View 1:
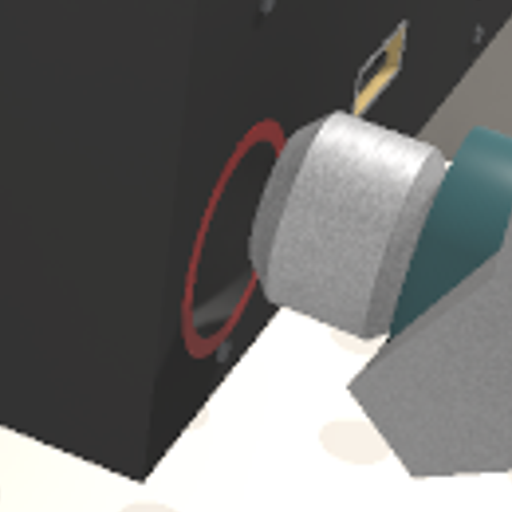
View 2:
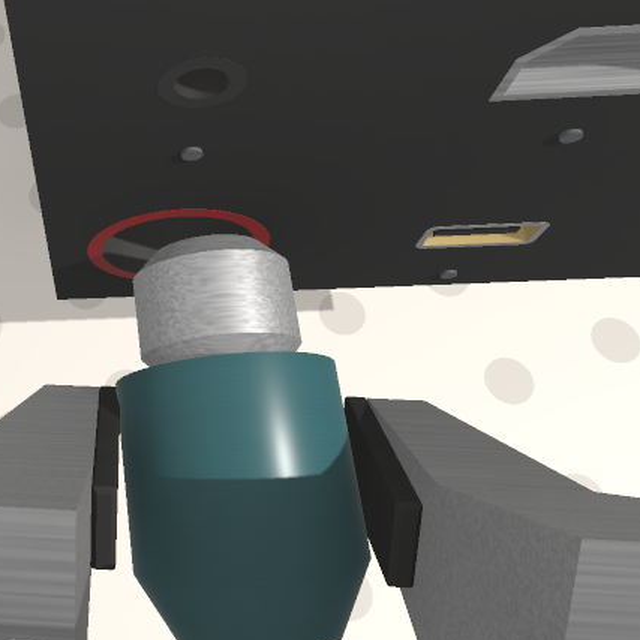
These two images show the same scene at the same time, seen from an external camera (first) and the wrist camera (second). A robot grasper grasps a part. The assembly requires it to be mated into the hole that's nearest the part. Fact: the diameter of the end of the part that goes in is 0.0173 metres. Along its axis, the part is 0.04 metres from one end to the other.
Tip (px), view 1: (277, 195)
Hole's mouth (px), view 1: (235, 238)
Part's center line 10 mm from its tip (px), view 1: (387, 238)
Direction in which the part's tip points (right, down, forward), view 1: [-0.87, -0.31, 0.37]
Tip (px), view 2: (206, 252)
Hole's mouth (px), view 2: (177, 248)
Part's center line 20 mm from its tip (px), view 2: (231, 432)
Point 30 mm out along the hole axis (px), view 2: (200, 514)
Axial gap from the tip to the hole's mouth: 2.2 mm
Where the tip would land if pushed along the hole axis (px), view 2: (204, 234)
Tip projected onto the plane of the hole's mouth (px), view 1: (253, 187)
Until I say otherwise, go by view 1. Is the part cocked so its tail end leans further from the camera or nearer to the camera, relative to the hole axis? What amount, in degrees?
5° further
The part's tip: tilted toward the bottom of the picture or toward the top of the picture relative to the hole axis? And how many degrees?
2° up
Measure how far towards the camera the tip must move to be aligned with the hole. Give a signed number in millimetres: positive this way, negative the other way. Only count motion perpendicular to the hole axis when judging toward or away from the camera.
0.3
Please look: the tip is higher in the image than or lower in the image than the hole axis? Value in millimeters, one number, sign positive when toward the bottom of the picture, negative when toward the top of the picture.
-4.7
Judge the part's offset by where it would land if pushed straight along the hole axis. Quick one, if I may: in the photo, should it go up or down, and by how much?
Down, 4.7 mm
